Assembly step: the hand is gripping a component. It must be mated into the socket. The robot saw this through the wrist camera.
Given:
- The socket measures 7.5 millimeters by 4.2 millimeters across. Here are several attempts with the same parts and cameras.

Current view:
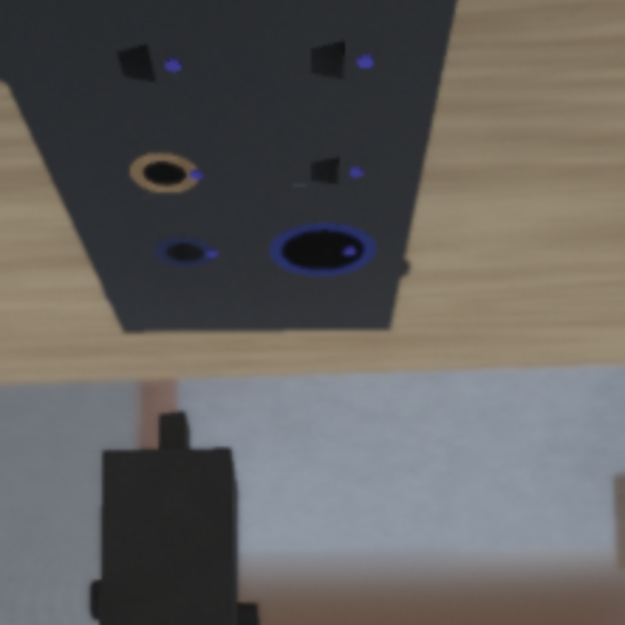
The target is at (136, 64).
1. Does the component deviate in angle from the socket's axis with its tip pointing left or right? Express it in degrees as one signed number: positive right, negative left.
-1

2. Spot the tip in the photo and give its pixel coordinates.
(174, 419)

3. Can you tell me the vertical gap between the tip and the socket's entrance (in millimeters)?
48.0

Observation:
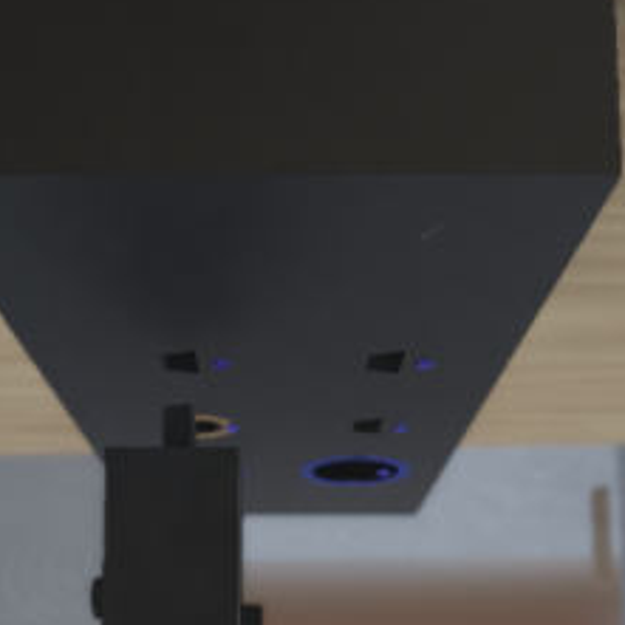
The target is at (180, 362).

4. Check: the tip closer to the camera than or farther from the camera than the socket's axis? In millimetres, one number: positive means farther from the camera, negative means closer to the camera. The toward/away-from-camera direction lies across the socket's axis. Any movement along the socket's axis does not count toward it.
0.0

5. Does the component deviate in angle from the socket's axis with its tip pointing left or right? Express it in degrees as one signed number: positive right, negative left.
0

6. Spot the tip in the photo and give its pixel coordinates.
(179, 411)

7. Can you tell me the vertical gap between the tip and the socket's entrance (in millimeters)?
6.3

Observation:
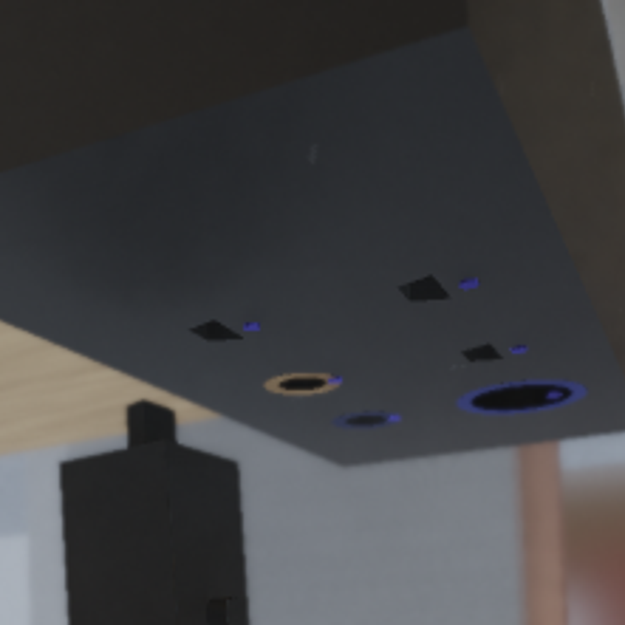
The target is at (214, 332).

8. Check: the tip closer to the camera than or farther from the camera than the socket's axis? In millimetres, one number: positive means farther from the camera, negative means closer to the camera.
3.9

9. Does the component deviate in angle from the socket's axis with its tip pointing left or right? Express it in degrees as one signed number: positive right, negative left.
-2

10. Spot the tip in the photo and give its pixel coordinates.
(147, 406)

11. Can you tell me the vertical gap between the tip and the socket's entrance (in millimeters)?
7.6

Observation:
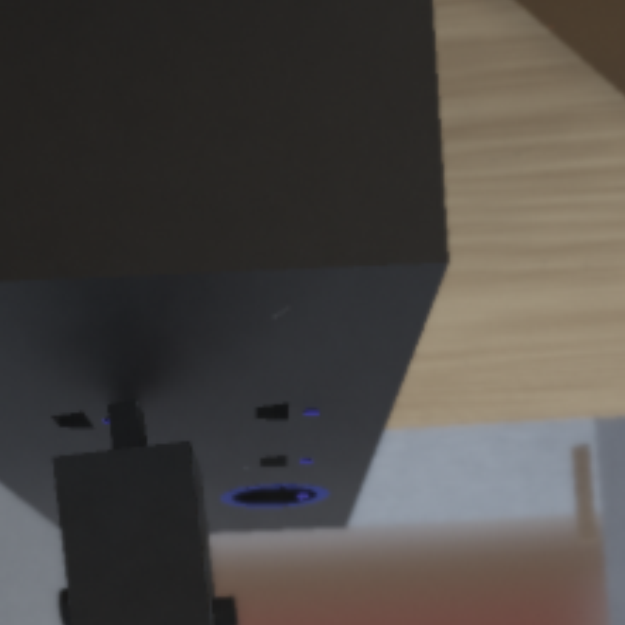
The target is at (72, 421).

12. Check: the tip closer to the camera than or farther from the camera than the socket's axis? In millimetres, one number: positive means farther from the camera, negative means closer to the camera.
-8.6

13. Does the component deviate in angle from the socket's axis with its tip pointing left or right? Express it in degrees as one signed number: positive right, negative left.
-5

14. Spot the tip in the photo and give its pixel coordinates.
(125, 406)

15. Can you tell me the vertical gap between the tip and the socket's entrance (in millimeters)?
0.8

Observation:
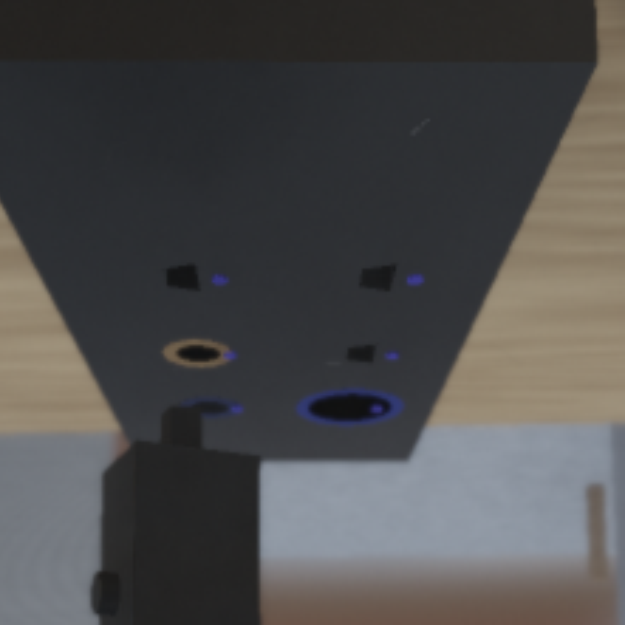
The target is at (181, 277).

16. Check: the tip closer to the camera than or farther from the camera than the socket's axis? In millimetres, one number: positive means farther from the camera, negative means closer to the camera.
-3.7

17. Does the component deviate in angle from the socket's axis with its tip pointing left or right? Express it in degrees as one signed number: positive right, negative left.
0

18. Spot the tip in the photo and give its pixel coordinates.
(179, 411)

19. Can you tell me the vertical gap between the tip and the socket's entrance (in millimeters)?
19.1
